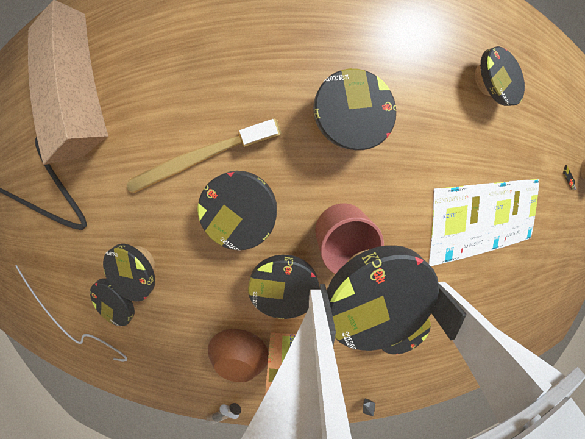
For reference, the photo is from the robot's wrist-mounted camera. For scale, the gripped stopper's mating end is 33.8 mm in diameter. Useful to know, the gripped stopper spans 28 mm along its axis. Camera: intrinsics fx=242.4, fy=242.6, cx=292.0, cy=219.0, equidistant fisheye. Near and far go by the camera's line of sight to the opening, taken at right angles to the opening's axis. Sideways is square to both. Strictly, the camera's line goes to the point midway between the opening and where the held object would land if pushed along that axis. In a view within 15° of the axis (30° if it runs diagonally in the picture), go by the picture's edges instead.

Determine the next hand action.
It's lined up and straight, so guide it straight in.

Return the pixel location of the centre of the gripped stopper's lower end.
(367,274)

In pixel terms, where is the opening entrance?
(353,249)

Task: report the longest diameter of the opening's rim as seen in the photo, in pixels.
59 px

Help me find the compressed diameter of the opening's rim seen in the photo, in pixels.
51 px

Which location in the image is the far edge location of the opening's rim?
(365,270)

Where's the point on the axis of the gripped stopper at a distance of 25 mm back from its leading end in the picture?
(385,306)

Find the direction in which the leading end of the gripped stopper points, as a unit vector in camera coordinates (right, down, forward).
[-0.02, -0.31, 0.95]

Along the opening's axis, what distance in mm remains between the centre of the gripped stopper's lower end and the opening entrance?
29.3 mm

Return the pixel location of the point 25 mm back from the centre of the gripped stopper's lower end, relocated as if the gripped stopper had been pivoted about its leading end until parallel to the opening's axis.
(384,306)

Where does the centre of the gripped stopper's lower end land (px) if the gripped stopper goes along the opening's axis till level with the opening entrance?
(353,249)

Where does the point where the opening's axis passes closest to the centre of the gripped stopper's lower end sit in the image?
(367,274)
